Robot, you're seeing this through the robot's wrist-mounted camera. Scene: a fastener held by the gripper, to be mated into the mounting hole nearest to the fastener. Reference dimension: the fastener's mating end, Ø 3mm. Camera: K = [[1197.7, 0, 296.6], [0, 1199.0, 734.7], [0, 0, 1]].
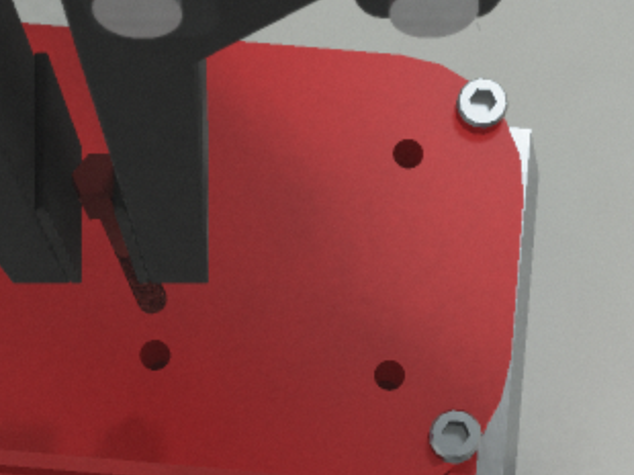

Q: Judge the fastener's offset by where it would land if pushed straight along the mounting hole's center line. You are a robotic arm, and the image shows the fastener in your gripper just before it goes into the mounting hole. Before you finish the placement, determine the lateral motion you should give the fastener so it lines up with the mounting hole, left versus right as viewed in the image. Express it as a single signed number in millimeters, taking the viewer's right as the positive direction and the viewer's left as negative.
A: -1.4 mm
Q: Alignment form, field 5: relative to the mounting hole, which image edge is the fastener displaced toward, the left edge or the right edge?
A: Right edge
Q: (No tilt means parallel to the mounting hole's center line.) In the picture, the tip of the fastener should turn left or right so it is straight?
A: left
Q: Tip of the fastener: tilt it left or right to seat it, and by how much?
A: Left by 5°
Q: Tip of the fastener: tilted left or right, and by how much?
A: Right by 5°
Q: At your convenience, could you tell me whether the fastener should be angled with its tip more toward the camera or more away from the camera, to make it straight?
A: Away
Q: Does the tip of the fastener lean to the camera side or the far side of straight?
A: It leans to the camera side, by 16°.
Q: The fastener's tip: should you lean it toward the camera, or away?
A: away
